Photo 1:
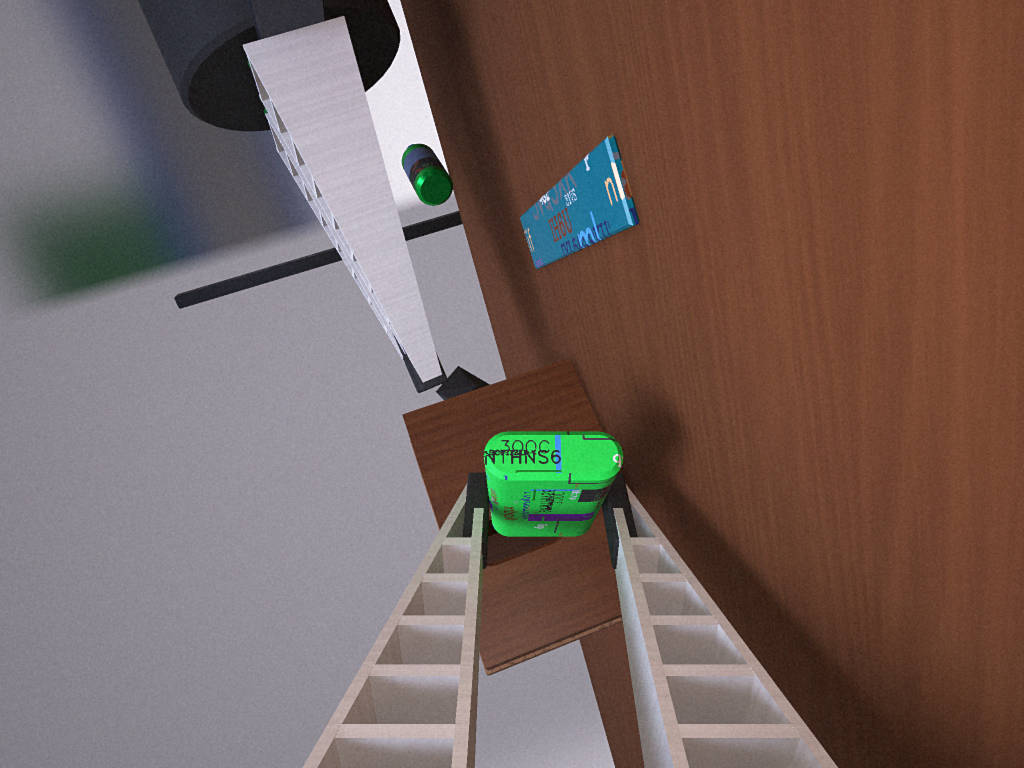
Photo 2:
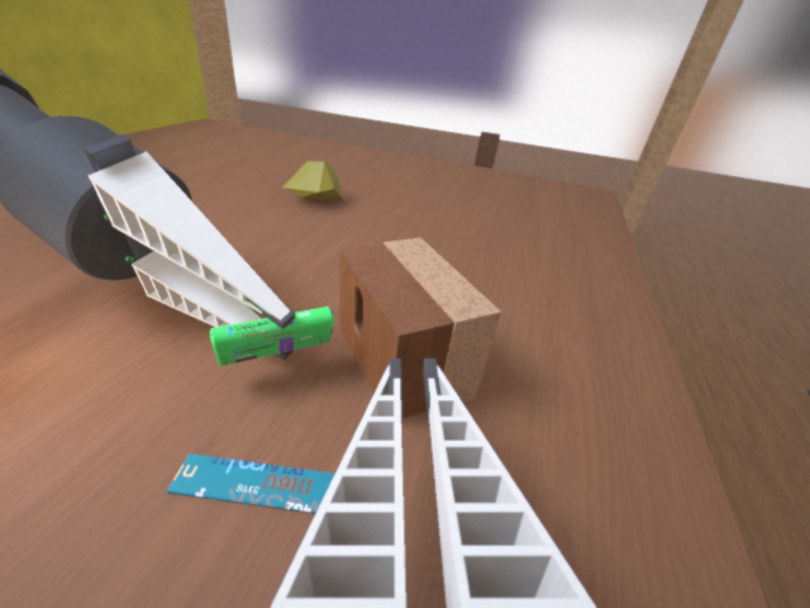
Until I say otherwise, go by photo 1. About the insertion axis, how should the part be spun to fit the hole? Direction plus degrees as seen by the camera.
CCW 20.4°
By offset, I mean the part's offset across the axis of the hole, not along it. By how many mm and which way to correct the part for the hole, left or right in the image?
6.8 mm left
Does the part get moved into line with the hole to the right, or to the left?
left
